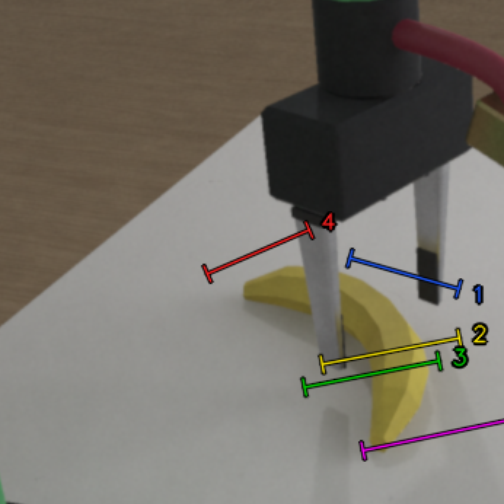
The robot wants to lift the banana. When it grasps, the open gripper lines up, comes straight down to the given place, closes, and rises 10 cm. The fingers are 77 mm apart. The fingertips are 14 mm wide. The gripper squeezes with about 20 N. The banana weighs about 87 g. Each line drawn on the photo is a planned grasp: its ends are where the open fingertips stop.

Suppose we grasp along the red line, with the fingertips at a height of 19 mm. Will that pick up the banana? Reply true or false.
false
